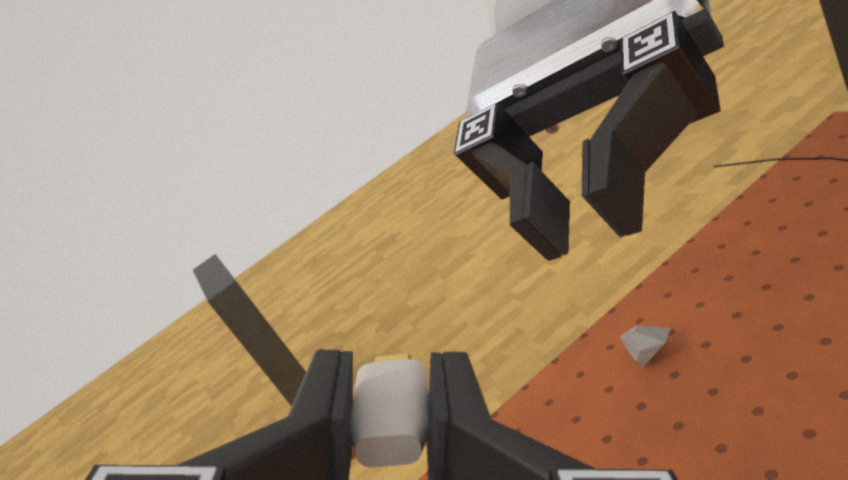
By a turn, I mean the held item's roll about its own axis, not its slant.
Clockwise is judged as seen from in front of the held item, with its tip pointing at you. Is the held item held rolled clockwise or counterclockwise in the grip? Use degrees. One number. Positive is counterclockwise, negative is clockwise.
-7
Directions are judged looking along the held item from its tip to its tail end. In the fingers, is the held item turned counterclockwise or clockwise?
clockwise
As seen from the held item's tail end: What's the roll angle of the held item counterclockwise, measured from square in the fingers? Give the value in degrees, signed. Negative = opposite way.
7
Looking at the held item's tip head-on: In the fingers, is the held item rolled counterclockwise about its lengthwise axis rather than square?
no
